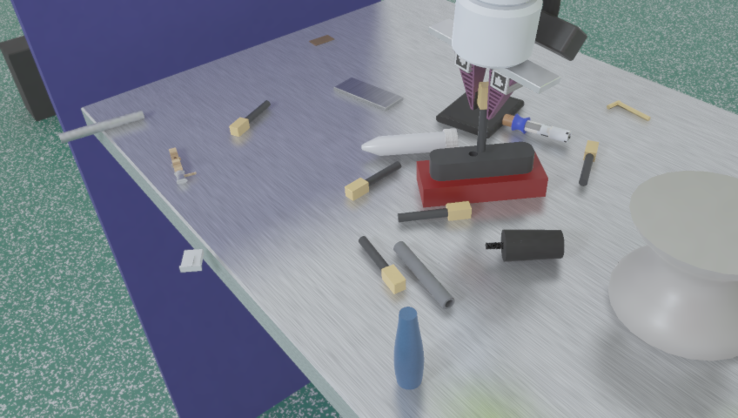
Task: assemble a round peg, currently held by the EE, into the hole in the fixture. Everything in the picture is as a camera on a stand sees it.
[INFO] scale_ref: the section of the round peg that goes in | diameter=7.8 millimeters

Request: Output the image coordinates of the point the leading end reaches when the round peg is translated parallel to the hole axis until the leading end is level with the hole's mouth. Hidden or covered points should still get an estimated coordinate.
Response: (480, 155)
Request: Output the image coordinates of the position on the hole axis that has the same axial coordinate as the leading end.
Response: (473, 149)
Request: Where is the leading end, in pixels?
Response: (480, 150)
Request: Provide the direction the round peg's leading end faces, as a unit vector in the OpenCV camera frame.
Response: [0.03, 0.79, 0.61]
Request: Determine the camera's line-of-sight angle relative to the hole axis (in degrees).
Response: 55.7°
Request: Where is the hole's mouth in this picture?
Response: (473, 153)
